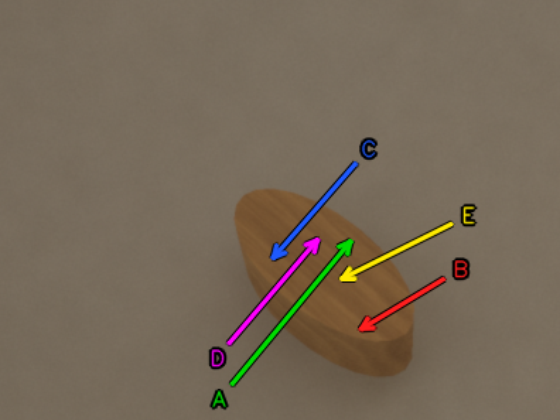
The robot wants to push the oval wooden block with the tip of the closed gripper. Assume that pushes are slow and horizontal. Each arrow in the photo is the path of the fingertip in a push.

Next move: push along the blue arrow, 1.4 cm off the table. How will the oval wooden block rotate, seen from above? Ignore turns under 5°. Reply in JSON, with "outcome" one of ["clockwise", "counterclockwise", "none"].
{"outcome": "counterclockwise"}
